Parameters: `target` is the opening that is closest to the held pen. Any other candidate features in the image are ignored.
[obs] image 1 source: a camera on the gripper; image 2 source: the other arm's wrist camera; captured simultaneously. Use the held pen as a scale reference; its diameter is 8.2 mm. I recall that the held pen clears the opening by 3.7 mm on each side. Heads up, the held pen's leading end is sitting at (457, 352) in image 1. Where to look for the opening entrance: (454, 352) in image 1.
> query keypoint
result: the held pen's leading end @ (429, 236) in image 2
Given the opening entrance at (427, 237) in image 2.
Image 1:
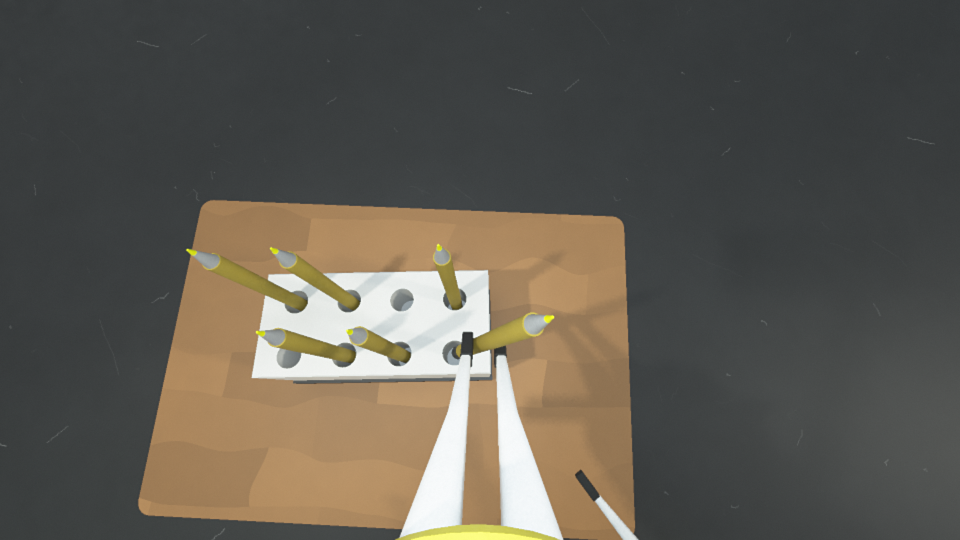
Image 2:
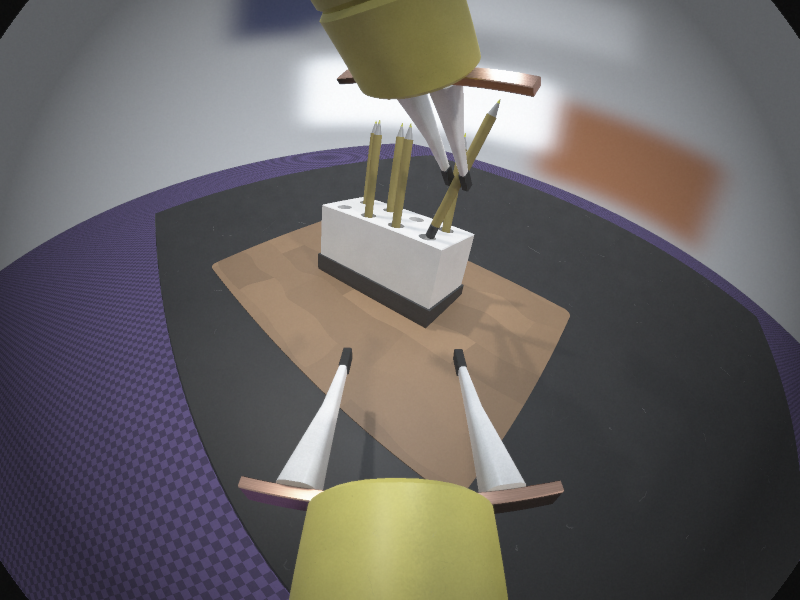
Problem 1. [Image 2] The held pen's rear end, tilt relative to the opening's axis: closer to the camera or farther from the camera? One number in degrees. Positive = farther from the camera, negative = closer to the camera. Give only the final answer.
-9
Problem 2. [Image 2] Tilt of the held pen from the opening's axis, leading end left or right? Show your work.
Leading end at (429, 236)
50 mm back along its center line: (454, 188)
If it were straight, that would be at (439, 181)
The difference has a component of 15.3 px right
At about 1.24 px/mm, that's 15.3 / 1.24 = 12.3 mm
Its rear end leans asin(12.3 / 50) = 14° that way, so its leading end points left
Final answer: left
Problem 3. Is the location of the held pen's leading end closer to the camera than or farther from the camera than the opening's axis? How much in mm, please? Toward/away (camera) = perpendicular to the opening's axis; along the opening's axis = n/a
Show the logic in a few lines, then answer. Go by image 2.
Leading end at (429, 236), opening at (427, 237)
Gap along the axis ≈ 1.0 mm
Pushed straight in, it lands at (429, 237)
Its miss has a component of 0.4 px closer to the camera
Scale that way ≈ 0.39 px/mm
Offset = 0.4 / 0.39 = 1.0 mm
Final answer: 1.0 mm closer
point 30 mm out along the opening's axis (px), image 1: (450, 347)
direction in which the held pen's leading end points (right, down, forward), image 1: [-0.28, 0.29, 0.92]
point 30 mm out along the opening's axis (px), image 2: (433, 204)
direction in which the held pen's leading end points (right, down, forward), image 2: [-0.35, 0.67, 0.65]
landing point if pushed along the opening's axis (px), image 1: (457, 352)
